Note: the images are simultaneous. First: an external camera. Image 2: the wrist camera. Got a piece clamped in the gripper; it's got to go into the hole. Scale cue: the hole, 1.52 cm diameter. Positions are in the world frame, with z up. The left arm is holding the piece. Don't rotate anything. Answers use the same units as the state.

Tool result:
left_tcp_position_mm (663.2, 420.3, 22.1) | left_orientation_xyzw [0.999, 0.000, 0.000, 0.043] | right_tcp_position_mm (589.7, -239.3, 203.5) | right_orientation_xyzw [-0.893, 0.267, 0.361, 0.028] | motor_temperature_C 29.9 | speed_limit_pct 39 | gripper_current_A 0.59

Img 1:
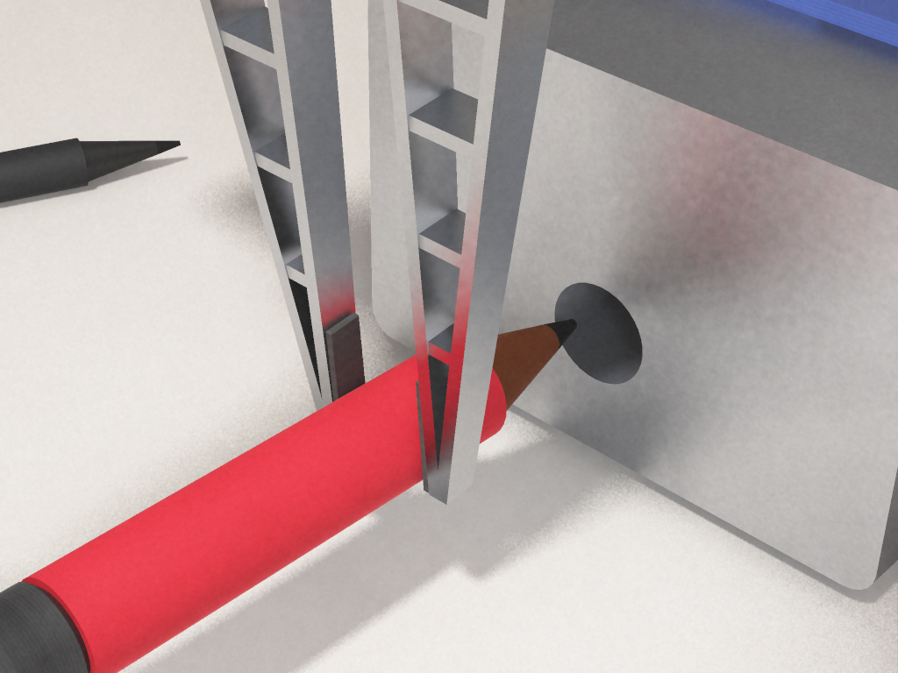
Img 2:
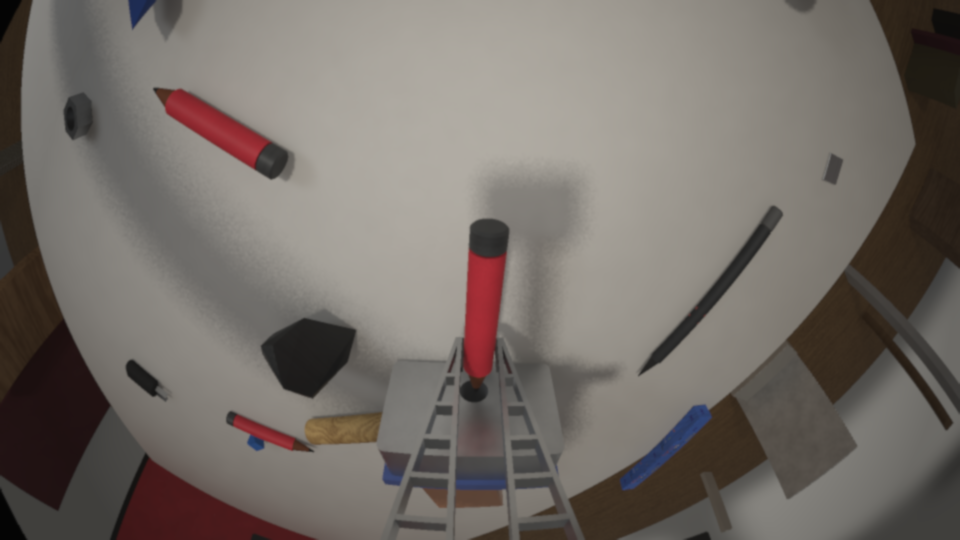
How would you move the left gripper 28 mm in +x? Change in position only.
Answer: (28.0, 0.0, 0.0)
